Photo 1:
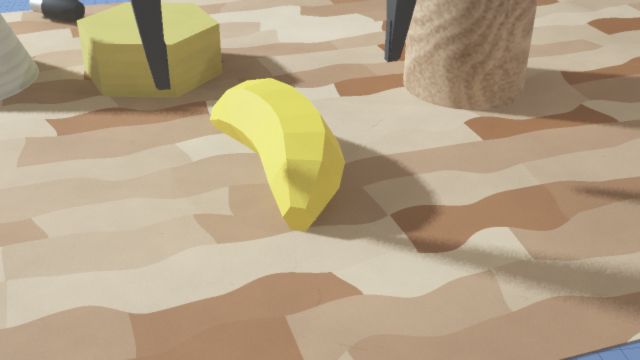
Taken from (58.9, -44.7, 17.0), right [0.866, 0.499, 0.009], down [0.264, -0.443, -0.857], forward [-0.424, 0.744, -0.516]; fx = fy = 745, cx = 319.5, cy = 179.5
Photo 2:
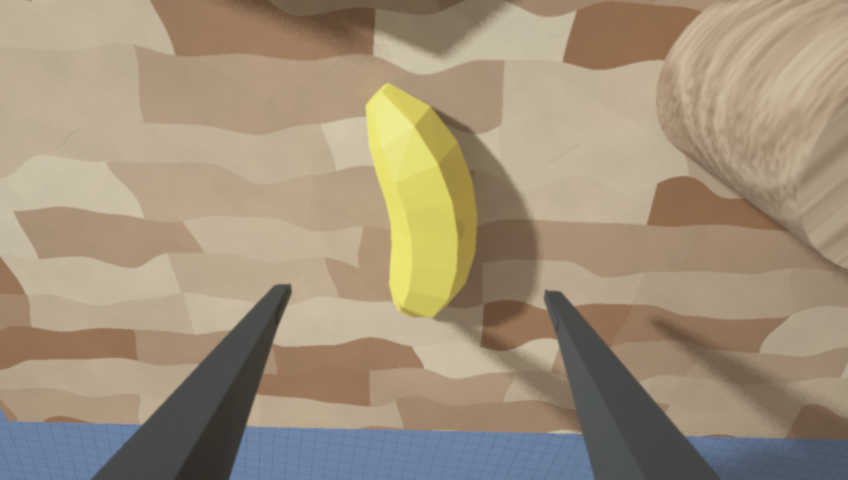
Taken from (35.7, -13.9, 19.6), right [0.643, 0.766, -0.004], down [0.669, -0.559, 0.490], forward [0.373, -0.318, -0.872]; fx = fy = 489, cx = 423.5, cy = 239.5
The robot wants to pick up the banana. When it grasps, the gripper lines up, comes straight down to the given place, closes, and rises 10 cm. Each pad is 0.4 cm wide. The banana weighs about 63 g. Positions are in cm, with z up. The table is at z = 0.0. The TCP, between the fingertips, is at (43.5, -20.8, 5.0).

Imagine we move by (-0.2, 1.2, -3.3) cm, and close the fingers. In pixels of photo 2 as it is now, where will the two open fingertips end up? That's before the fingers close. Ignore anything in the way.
(326, 222) and (549, 228)

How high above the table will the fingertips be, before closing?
1.7 cm

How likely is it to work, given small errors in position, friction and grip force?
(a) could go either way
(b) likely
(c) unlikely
a

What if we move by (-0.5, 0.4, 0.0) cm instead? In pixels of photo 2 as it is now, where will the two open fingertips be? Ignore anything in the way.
(287, 273) and (544, 279)

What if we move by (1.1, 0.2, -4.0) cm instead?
(334, 249) and (541, 254)
